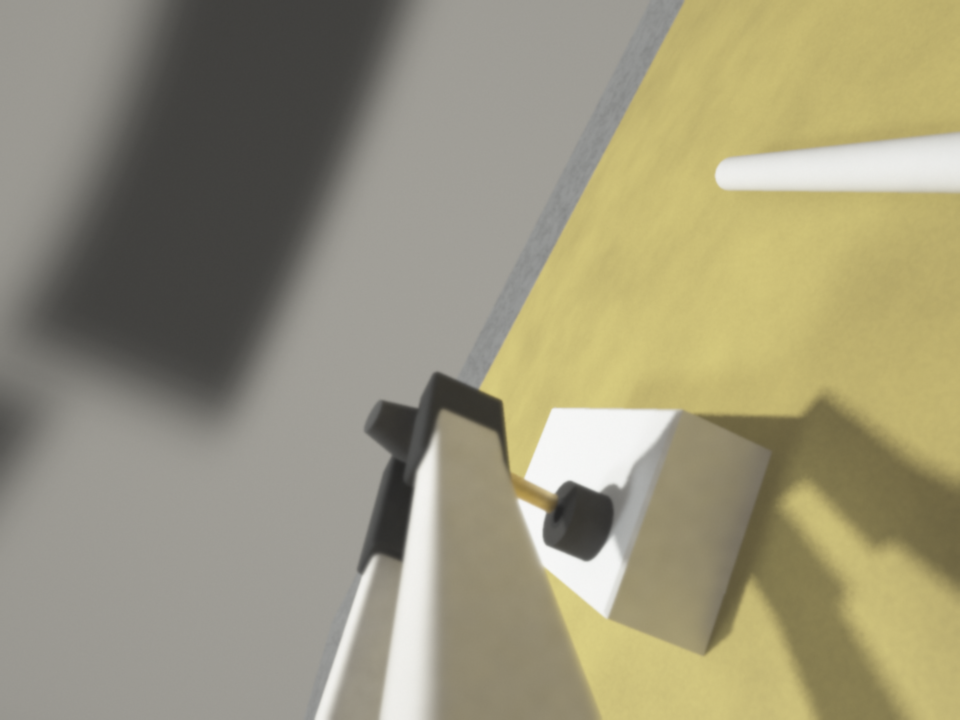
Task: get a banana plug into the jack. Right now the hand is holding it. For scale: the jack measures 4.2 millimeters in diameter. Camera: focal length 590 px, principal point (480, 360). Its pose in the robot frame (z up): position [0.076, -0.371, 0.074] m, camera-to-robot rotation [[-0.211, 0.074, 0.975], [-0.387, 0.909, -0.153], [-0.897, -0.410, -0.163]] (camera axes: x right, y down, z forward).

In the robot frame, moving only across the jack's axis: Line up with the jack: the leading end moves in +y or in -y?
+y
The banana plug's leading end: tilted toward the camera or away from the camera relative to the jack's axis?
Away
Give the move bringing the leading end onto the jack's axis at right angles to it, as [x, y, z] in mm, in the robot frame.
[0.6, 1.1, 0.0]
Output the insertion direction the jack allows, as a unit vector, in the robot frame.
[0.00, 0.00, -1.00]
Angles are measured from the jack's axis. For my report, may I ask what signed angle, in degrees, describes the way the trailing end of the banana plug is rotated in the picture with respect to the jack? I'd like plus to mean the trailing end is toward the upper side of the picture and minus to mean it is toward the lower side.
+3°
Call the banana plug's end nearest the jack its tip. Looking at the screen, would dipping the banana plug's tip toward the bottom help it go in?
No
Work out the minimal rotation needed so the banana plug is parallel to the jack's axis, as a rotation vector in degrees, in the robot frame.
[-3, 11, 0]
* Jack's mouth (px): (558, 512)
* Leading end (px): (553, 504)
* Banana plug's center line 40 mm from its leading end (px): (374, 416)
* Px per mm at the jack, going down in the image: 5.1
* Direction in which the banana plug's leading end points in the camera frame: [0.82, 0.46, 0.33]
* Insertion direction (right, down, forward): [0.90, 0.41, 0.16]
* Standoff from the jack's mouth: 2 mm
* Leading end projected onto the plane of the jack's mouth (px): (561, 507)
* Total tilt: 11°
